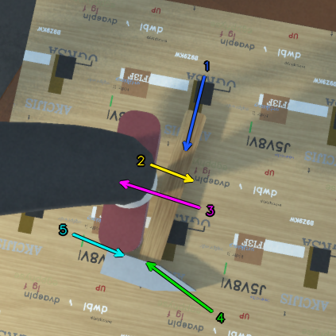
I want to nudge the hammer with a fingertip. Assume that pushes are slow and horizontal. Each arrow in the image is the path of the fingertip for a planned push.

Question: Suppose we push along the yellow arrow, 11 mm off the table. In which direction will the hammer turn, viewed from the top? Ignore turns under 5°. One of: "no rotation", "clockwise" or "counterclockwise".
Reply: clockwise
